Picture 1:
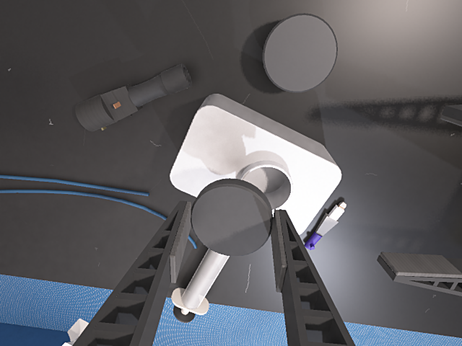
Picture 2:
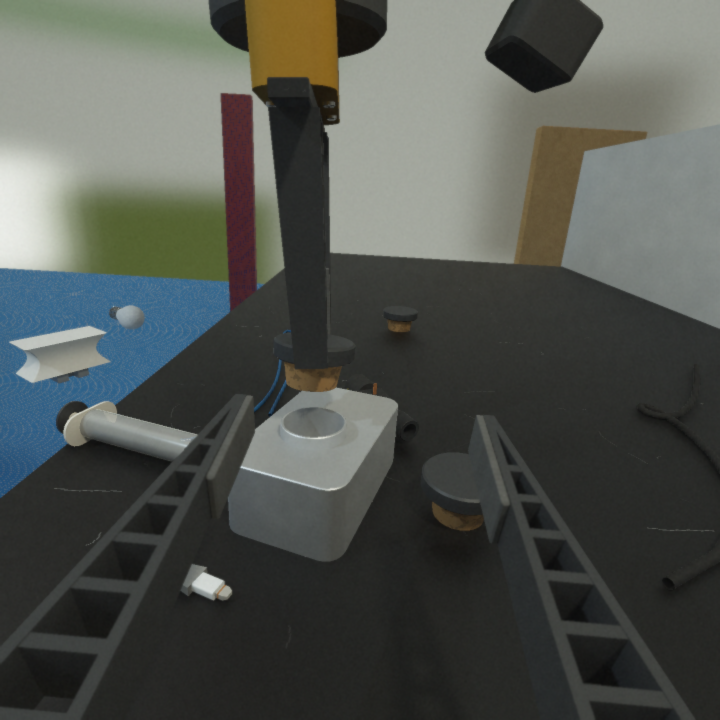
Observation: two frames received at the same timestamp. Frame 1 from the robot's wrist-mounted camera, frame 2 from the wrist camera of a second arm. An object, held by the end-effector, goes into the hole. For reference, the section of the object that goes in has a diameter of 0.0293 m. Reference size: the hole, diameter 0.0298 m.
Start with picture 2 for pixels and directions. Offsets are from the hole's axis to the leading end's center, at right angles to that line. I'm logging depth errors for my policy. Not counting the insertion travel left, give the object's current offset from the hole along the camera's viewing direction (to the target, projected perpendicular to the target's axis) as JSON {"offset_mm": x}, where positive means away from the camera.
{"offset_mm": 17.1}
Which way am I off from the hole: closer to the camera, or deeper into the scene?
Deeper into the scene.
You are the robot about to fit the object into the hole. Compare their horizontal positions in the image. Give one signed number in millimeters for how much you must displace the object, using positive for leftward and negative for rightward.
-1.6 mm
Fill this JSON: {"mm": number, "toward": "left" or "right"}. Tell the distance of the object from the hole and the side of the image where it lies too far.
{"mm": 1.6, "toward": "left"}
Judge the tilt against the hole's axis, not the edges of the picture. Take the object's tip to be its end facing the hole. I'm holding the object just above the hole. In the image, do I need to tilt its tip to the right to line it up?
Yes
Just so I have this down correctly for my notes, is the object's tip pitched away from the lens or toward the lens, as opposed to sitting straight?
Toward
